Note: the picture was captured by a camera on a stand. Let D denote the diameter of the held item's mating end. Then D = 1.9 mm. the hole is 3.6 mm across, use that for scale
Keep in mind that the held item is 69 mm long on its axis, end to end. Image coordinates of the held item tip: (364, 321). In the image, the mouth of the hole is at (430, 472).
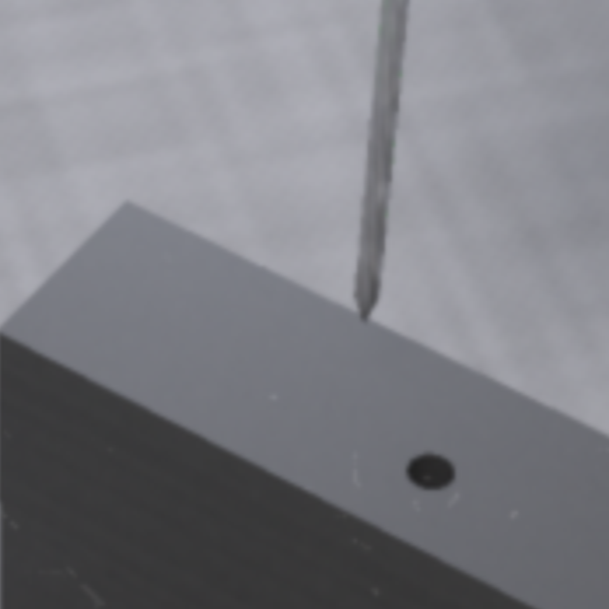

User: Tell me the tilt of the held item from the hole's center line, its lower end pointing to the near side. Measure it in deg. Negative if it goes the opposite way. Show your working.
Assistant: Lower end at (364, 321)
20 mm back along its center line: (383, 124)
If it were straight, that would be at (384, 121)
The difference has a component of 2.9 px to the near side
At about 9.88 px/mm, that's 2.9 / 9.88 = 0.3 mm
Its top leans asin(0.3 / 20) = 1° that way, so its lower end points to the far side
Answer: -1
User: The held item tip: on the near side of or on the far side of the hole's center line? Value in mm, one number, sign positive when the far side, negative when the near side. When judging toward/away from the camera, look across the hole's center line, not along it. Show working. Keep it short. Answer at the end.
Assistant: Lower end at (364, 321), hole at (430, 472)
Gap along the axis ≈ 9.0 mm
Pushed straight in, it lands at (356, 404)
Its miss has a component of 58.7 px to the far side
Scale that way ≈ 9.96 px/mm
Offset = 58.7 / 9.96 = 5.9 mm
Answer: 5.9
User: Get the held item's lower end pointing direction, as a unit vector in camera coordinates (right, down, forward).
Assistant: [0.03, 0.67, 0.74]
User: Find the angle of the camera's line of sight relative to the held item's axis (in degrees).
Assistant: 43
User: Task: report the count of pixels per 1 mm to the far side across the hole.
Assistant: 10.1
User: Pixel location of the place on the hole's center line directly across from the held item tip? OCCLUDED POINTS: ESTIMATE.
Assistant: (440, 389)
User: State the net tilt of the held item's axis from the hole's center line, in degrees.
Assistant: 1
